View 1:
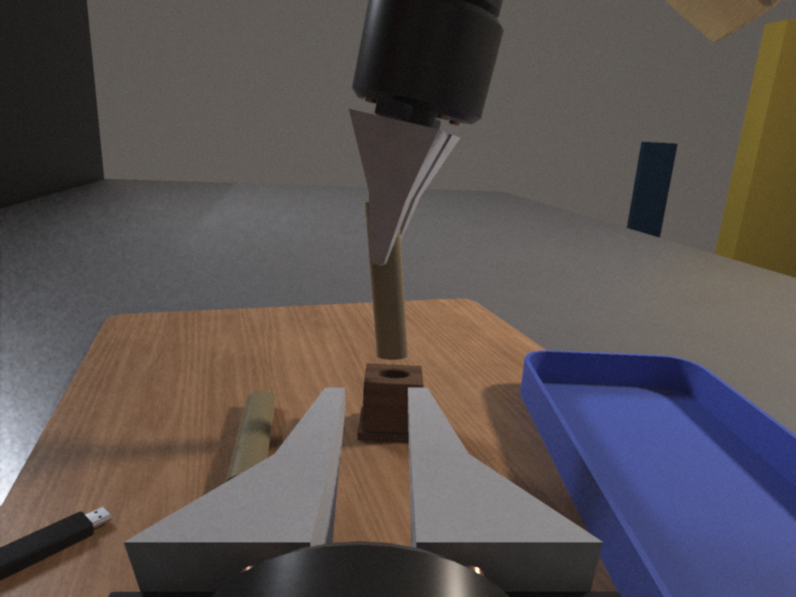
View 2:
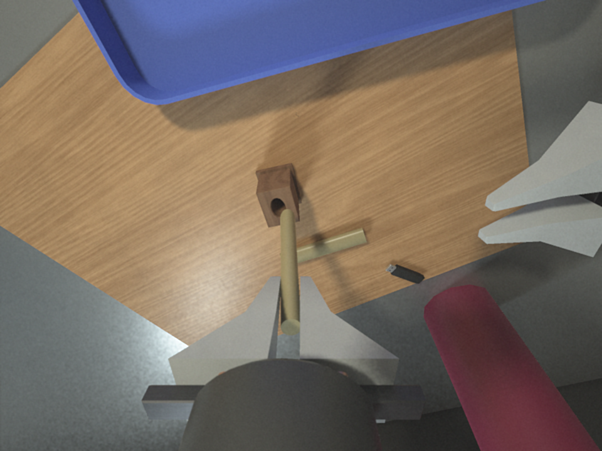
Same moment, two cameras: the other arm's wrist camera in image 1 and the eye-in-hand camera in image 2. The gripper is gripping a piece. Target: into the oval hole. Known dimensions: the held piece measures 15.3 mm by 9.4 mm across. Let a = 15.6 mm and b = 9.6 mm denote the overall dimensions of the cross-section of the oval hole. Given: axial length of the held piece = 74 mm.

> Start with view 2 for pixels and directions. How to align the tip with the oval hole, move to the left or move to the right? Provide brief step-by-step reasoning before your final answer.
Tip at (287, 218), oval hole at (278, 208)
Gap along the axis ≈ 11.9 mm
Pushed straight in, it lands at (287, 207)
Its miss has a component of 9.0 px to the right
Scale that way ≈ 1.49 px/mm
Offset = 9.0 / 1.49 = 6.0 mm
=> Left
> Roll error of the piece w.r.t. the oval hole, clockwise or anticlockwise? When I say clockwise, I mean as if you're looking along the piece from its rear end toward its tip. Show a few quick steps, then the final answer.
Across its tip, its midline runs from (280, 218) to (295, 218)
Matched to the oval hole, that would run from (280, 219) to (294, 216)
So it's rolled about 13° clockwise
=> Clockwise
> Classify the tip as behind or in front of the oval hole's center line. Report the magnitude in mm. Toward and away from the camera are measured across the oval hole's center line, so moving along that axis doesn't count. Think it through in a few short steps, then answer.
View 2: tip at (287, 218), oval hole at (278, 208)
View 1: tip at (392, 355), oval hole at (393, 373)
Let g be the gap along the axis, d the offset away from view 2's camera, and s the offset to the right in view 2
s ≈ 6.0 mm
In view 2 it looks 6.1 mm out along the axis: 0.55 g + 0.83 d - 0.02 s = 6.1
In view 1 it looks 8.3 mm out along the axis: 0.91 g + 0.11 d - 0.4 s = 8.3
Solving: g = 11.8 mm, d = -0.3 mm
=> In front, 0.3 mm
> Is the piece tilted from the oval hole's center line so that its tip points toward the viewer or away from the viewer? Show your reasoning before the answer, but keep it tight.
Tip at (287, 218)
50 mm back along its center line: (289, 283)
If it were straight, that would be at (287, 276)
The difference has a component of 7.7 px away from the viewer
At about 1.36 px/mm, that's 7.7 / 1.36 = 5.7 mm
Its rear end leans asin(5.7 / 50) = 7° that way, so its tip points toward the viewer
=> Toward
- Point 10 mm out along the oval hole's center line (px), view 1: (394, 355)
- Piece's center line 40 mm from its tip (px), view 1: (386, 275)
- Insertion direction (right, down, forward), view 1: [-0.05, 0.96, 0.28]
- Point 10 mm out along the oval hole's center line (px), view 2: (278, 216)
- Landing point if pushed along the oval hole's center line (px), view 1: (391, 378)
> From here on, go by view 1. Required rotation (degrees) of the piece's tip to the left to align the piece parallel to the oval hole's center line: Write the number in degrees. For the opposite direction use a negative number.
7
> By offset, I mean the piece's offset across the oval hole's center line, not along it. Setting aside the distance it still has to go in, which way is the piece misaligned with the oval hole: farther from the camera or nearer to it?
Nearer
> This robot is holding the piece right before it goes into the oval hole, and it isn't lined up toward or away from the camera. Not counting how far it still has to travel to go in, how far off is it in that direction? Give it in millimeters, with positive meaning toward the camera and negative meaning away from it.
+5.9 mm
